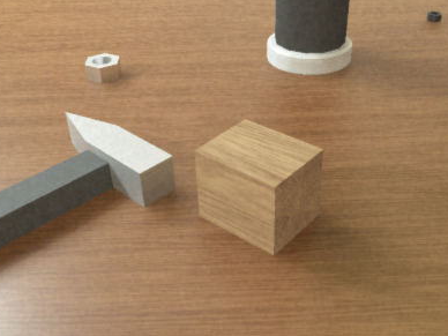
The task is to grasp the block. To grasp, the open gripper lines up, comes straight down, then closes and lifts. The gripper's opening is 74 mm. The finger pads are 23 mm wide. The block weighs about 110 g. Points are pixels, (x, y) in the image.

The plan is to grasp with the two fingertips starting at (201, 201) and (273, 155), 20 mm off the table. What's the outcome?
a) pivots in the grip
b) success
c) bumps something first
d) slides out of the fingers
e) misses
b
